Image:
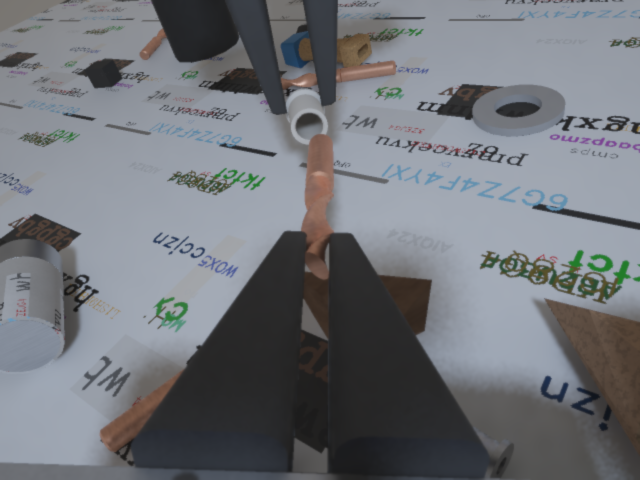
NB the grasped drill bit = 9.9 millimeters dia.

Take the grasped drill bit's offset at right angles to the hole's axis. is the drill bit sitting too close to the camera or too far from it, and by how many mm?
too far from the camera, 4.9 mm
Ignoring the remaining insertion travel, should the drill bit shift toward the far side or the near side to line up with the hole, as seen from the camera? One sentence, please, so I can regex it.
It should shift toward the near side.
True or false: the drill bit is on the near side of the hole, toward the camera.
False
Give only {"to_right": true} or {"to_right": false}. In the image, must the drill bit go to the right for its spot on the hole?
{"to_right": false}
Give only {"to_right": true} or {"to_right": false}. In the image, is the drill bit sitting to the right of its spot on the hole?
{"to_right": true}
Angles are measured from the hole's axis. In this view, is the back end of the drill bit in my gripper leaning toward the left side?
Yes
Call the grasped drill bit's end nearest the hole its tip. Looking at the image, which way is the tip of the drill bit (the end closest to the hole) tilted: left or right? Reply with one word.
right
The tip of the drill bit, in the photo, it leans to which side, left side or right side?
right
